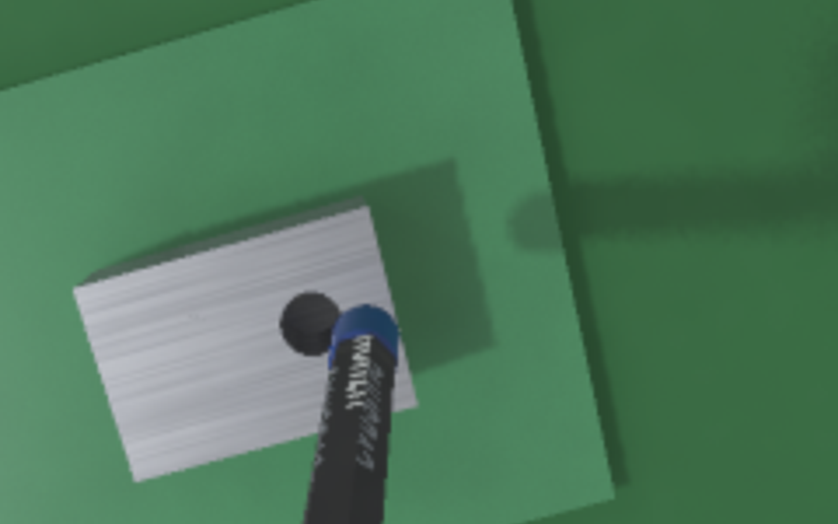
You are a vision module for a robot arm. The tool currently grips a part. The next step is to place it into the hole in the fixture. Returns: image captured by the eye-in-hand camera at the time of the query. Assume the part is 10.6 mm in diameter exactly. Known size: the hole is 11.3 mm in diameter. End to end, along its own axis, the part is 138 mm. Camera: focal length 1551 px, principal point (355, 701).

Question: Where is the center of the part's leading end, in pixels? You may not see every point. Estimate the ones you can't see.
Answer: (366, 334)

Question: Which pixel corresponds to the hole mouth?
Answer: (311, 324)

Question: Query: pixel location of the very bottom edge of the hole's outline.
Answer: (312, 356)

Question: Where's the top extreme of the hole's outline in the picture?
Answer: (311, 291)

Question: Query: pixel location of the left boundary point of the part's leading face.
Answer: (339, 334)

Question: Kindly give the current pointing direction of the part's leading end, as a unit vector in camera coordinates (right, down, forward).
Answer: [0.05, -0.54, 0.84]

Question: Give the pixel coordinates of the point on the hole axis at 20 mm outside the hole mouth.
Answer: (311, 341)

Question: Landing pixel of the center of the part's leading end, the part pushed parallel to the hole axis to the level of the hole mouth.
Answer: (360, 311)

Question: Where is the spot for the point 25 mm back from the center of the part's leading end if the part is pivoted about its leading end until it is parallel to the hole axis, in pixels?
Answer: (372, 360)

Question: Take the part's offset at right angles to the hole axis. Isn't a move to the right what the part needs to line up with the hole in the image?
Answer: No

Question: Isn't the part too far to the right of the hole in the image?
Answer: Yes

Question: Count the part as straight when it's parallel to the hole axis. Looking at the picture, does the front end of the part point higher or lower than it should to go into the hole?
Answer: higher

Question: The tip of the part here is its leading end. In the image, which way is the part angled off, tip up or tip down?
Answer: Tip up

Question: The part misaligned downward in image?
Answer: No

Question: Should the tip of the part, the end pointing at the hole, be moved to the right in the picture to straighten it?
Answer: No
